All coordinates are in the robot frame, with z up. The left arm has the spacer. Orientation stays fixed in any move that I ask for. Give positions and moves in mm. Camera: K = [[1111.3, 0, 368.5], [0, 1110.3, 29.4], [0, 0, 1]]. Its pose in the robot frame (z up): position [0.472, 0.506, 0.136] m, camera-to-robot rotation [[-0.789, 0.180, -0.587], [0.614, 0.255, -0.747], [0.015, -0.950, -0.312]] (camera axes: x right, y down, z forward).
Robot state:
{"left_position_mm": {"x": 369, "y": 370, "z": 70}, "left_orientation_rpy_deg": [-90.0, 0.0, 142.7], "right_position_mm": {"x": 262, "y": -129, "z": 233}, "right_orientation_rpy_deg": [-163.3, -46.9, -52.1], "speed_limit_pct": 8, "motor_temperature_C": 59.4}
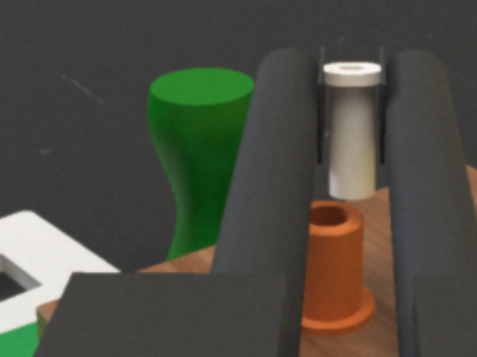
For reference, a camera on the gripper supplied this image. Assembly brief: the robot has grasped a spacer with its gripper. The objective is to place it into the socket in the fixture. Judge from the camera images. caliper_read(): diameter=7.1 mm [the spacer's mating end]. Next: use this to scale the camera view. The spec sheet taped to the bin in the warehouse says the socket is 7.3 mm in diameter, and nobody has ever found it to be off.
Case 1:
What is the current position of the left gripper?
{"x": 369, "y": 370, "z": 70}

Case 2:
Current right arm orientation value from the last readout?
[-163.3, -46.9, -52.1]

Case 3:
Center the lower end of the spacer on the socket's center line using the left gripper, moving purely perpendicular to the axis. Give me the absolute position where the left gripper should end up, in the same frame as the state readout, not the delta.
{"x": 372, "y": 368, "z": 70}

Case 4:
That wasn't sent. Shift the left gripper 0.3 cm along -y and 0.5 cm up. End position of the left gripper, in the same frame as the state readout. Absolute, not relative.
{"x": 369, "y": 367, "z": 75}
